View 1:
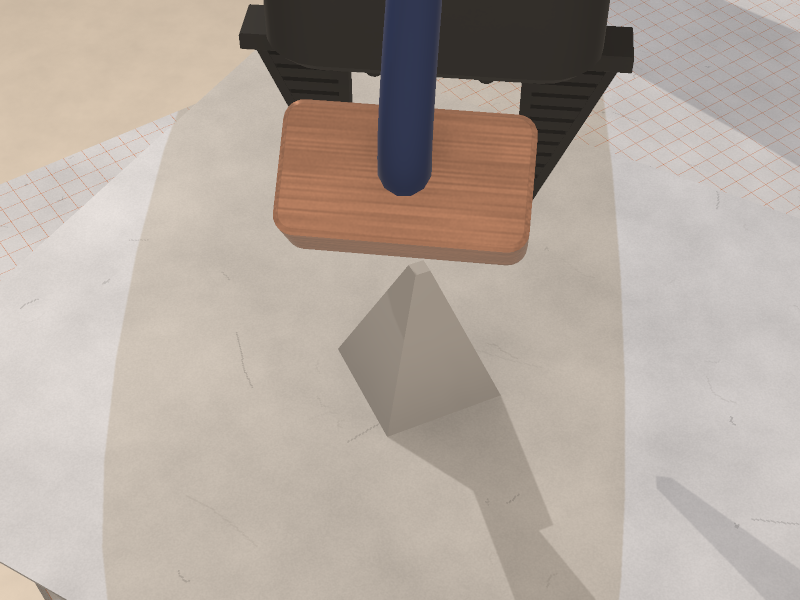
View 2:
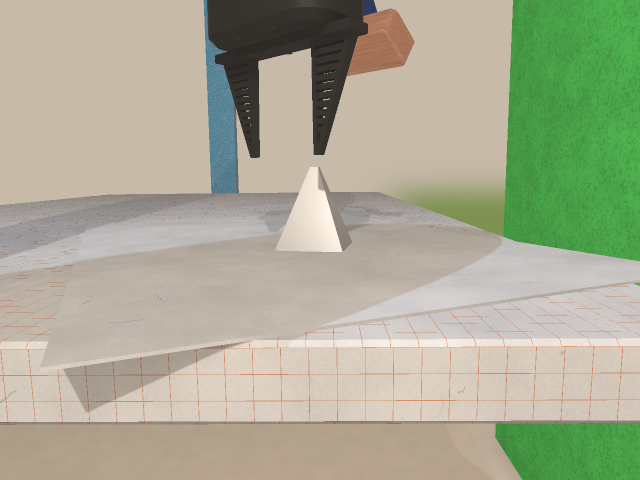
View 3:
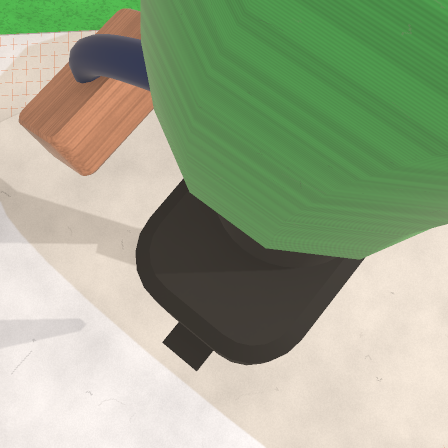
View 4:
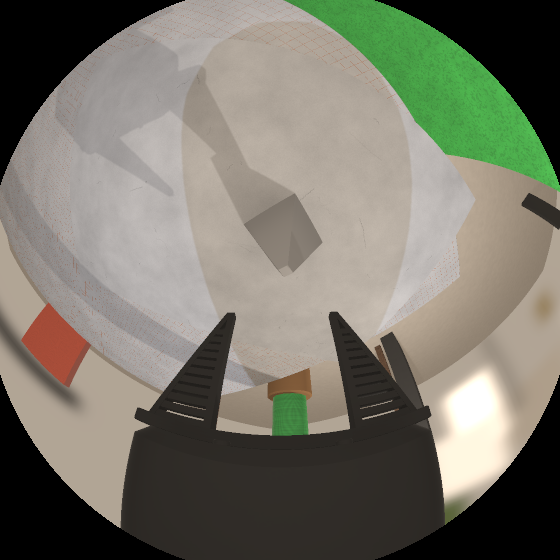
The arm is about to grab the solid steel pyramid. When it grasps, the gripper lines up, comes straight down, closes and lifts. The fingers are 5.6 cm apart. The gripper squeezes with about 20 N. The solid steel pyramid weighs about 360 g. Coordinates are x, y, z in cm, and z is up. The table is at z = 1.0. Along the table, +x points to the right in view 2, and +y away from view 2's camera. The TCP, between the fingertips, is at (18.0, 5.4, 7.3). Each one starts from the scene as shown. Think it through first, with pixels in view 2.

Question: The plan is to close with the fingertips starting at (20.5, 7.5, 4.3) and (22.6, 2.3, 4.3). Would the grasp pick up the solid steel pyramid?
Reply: Open fingertips: (322, 200) and (358, 204)
Their height above the table: 3.3 cm
Way in: a finger hits the solid steel pyramid at (319, 168).
Answer: No.

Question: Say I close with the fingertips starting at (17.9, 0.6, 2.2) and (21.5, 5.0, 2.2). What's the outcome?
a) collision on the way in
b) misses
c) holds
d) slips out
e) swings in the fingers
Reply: Open fingertips: (279, 243) and (338, 233)
Their height above the table: 1.2 cm
Way in: a finger hits the solid steel pyramid at (335, 228).
Answer: a

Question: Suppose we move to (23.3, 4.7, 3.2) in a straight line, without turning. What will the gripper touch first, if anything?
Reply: Path of the gripper's tip: (285, 156) to (366, 218)
Height above the table: 6.3 cm to 2.2 cm
After 3.7 cm, a finger hits the solid steel pyramid at (302, 190).
Answer: The solid steel pyramid

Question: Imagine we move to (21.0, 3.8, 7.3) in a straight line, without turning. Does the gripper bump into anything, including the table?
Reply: Path of the gripper's tip: (285, 156) to (330, 155)
Height above the table: 6.3 cm to 6.3 cm
Nothing is in the way.
Answer: No
